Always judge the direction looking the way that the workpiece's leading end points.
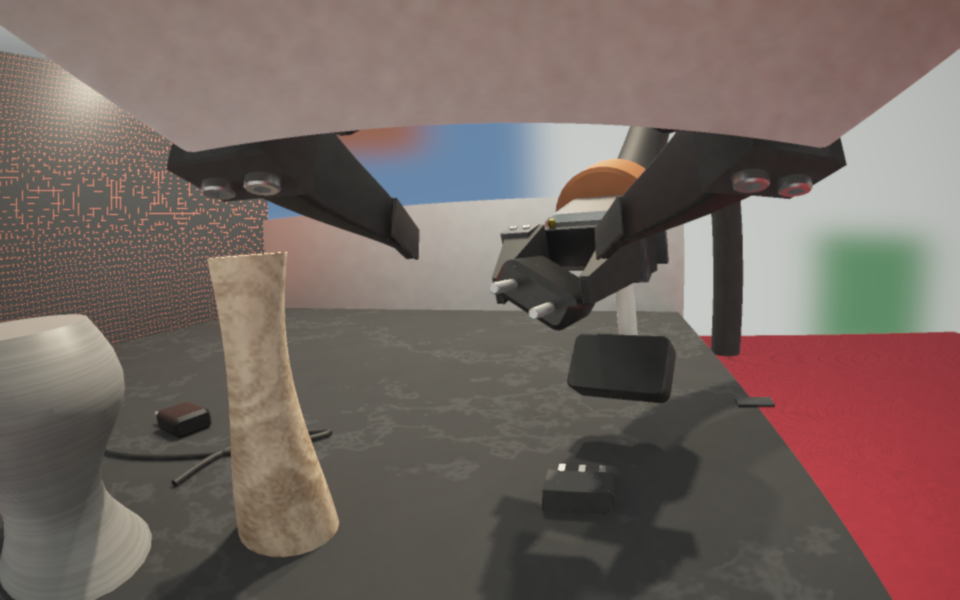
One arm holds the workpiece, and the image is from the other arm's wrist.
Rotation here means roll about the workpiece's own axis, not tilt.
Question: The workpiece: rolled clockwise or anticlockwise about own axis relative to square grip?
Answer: Anticlockwise
